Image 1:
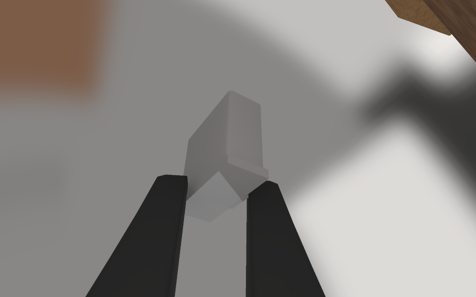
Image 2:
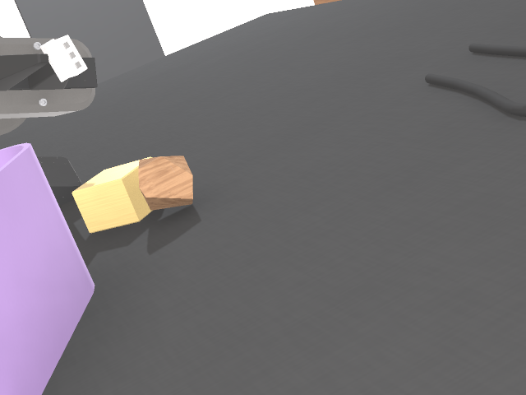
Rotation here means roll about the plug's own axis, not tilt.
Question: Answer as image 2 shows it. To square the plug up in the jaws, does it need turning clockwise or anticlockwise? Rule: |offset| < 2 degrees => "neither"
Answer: Clockwise

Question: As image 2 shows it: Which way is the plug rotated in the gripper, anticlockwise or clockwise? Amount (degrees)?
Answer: 28 degrees anticlockwise

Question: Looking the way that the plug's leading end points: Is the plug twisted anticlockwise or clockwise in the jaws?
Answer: Clockwise

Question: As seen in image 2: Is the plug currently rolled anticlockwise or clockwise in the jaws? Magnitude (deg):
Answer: 28 degrees anticlockwise
